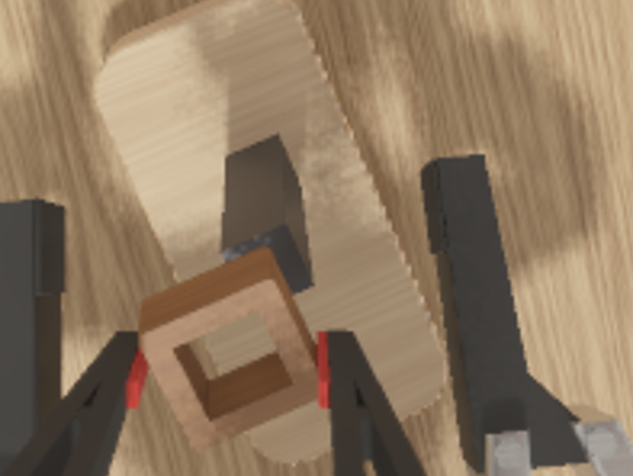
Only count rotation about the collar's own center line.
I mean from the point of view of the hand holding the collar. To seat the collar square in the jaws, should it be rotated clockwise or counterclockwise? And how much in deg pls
Clockwise, 23 deg
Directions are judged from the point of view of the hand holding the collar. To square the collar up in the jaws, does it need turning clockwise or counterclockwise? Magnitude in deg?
Clockwise, 23 deg
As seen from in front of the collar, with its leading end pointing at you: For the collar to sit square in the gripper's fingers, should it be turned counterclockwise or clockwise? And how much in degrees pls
Counterclockwise, 23 deg
